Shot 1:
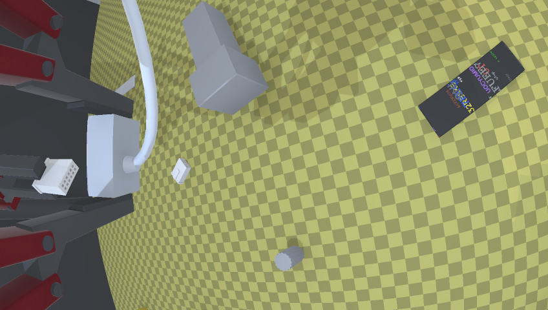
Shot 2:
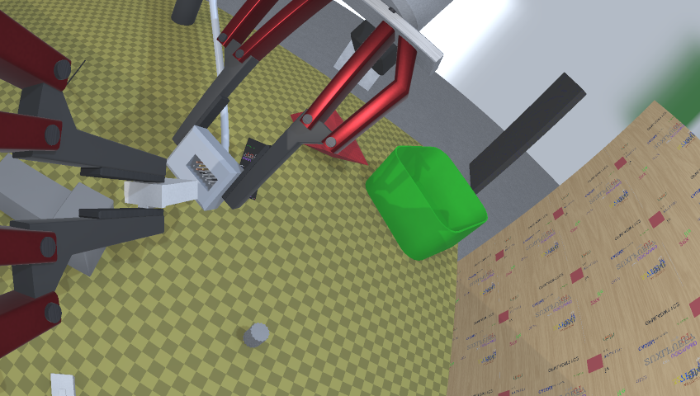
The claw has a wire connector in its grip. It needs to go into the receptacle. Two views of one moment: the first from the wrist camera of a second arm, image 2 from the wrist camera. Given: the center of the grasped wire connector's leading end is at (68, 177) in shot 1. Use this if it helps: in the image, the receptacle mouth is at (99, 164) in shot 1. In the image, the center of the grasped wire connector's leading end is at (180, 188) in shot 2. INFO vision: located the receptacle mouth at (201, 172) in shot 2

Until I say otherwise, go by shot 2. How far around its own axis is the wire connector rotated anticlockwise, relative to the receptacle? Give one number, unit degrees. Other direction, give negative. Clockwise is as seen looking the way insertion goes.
+41
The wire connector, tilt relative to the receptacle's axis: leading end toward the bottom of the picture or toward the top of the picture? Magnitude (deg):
up, 4 degrees
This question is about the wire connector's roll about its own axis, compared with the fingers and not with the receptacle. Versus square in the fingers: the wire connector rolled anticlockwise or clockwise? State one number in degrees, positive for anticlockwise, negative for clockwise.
-3
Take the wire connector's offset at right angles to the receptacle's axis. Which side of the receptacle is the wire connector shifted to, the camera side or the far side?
The camera side, 3.2 mm.
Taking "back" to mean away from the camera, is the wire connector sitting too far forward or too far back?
too far forward
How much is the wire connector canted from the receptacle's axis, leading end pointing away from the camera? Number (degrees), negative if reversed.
-4
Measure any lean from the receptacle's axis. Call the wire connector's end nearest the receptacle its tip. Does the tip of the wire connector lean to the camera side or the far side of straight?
It leans to the camera side, by 4°.
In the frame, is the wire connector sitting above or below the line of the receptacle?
Below
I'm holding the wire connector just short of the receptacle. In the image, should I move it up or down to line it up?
up
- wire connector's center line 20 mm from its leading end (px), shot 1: (47, 175)
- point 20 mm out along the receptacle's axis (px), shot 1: (70, 163)
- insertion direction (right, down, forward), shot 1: [1.00, 0.00, 0.04]
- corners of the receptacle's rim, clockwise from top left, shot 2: (195, 153), (217, 180), (208, 191), (185, 165)
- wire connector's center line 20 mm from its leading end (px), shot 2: (150, 192)
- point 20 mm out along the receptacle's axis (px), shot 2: (179, 171)
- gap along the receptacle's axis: 23.8 mm
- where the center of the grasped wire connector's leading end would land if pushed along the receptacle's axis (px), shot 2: (206, 187)
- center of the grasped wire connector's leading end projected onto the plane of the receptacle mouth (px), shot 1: (103, 178)
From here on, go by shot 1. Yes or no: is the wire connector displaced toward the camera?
No
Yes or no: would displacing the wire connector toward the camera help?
Yes
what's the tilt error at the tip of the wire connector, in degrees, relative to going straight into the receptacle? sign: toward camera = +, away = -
+6°
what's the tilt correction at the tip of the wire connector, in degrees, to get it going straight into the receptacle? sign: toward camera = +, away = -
-6°
